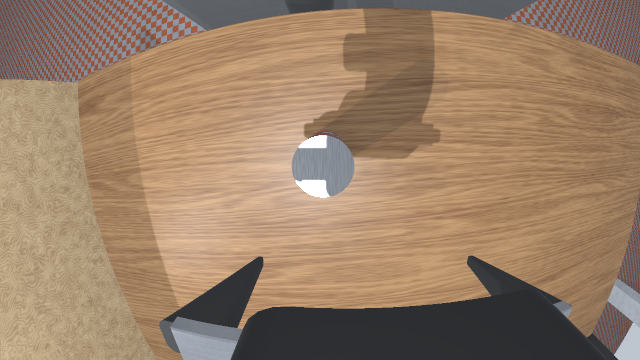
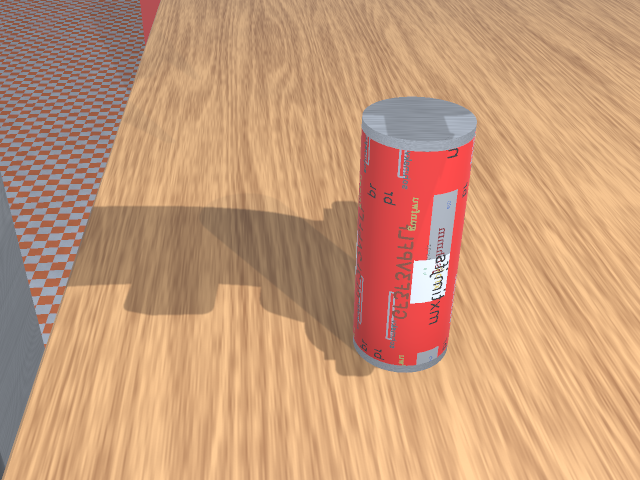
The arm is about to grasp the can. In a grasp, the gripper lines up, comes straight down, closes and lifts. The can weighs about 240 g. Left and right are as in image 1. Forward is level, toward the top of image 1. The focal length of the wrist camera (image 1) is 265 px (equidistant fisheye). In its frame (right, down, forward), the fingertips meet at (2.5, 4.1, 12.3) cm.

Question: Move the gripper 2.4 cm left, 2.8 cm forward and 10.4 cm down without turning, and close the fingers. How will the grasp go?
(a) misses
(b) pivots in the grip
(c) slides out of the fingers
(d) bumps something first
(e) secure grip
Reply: a
